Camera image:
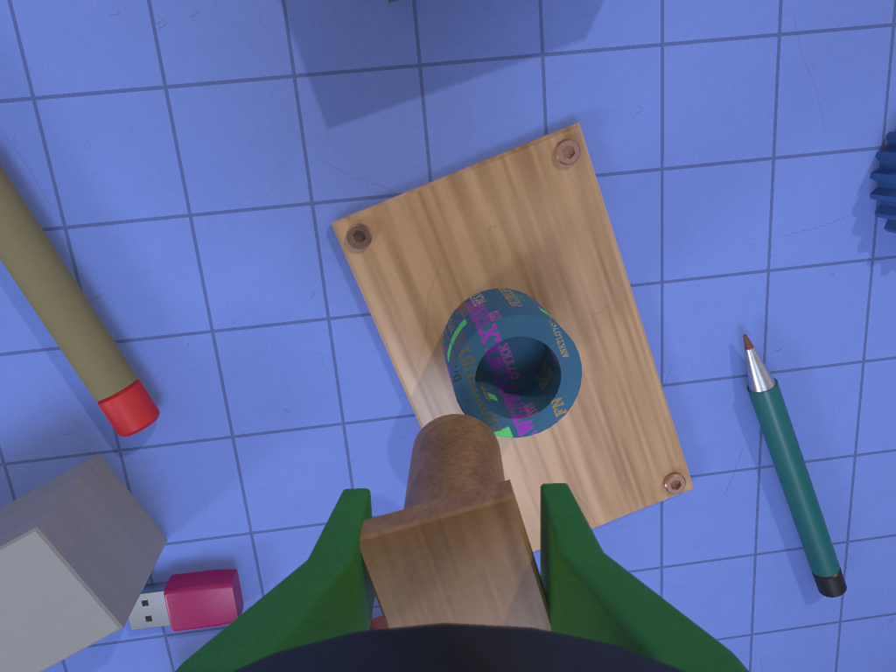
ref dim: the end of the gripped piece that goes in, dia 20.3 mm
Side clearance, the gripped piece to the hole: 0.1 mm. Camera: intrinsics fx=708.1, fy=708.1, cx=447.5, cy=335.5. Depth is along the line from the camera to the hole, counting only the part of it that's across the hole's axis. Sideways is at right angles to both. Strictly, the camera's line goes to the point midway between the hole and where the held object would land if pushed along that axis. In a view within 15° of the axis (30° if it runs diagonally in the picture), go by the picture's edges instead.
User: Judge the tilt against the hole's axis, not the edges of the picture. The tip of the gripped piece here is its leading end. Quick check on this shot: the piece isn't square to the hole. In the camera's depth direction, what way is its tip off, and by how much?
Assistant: Away from the camera, 4.0°
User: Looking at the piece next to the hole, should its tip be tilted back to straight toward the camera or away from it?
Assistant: Its tip should be tilted back toward the camera.
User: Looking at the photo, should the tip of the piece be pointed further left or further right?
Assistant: It should be pointed further left.
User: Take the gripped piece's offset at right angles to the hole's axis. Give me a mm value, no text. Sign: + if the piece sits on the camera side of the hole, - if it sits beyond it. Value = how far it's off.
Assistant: -8.9
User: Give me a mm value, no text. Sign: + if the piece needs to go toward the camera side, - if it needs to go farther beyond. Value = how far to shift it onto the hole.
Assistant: 8.9
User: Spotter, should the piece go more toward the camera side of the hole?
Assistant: Yes
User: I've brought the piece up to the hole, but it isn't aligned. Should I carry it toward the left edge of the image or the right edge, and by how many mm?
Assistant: The right edge, 19.8 mm
